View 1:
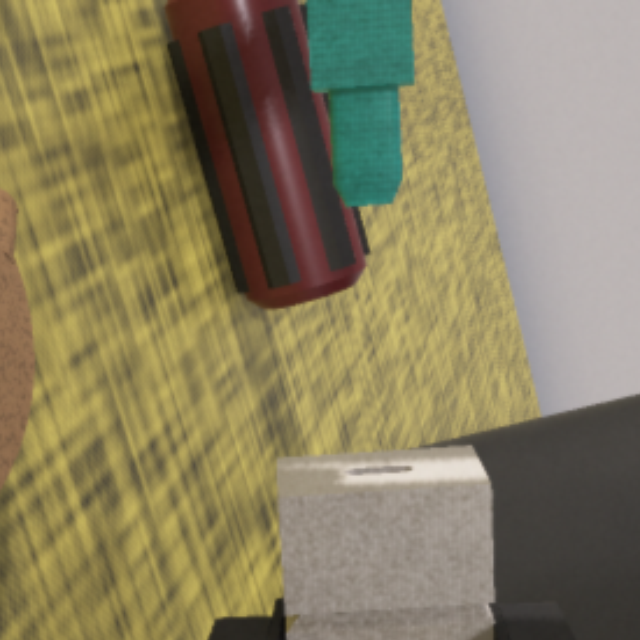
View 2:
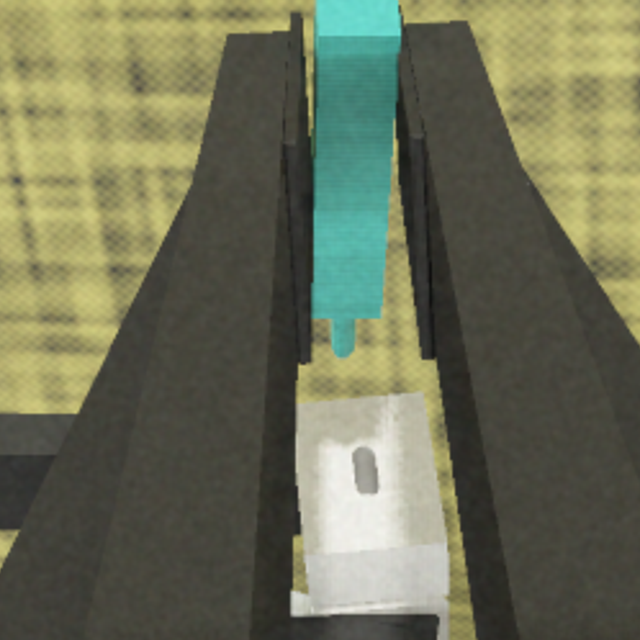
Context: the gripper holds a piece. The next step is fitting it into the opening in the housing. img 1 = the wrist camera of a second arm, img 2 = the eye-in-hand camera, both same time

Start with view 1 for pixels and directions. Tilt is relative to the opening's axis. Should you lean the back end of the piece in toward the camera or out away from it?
toward
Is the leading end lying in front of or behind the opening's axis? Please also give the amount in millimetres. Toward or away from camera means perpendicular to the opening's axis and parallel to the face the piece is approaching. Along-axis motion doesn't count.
1.3 mm in front
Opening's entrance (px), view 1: (378, 470)
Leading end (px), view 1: (369, 205)
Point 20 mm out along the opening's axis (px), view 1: (367, 212)
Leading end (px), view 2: (341, 342)
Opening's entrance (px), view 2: (365, 471)
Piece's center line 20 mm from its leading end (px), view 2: (348, 189)
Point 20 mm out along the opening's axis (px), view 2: (357, 344)
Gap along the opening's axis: 20.6 mm
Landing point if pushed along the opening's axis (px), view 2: (351, 473)
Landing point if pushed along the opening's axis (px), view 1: (381, 474)
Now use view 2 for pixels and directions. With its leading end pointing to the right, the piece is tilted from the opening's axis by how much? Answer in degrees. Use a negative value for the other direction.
-4
